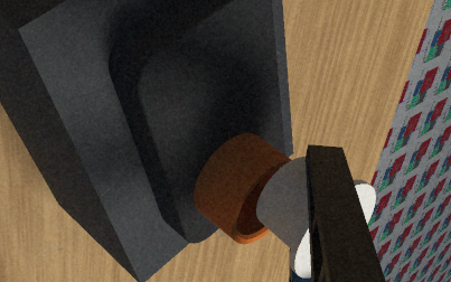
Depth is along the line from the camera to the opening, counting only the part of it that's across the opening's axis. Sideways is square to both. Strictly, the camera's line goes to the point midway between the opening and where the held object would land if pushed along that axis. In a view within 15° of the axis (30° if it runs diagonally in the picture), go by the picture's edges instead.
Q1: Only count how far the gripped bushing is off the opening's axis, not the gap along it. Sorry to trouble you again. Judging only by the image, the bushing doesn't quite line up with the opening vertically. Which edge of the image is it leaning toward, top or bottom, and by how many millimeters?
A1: Top, 5.9 mm
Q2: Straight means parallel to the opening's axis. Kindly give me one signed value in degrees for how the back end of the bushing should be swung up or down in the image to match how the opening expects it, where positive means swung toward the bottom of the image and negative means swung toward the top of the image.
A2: -3°
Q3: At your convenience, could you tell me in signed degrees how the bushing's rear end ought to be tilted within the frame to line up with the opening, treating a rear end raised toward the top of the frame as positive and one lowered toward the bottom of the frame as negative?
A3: +3°
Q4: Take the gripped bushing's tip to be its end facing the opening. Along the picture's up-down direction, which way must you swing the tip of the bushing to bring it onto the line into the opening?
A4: Downward
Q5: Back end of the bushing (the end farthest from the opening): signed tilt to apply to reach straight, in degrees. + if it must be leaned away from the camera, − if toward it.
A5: 3°
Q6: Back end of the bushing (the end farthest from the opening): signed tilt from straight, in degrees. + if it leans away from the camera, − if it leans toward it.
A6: -3°
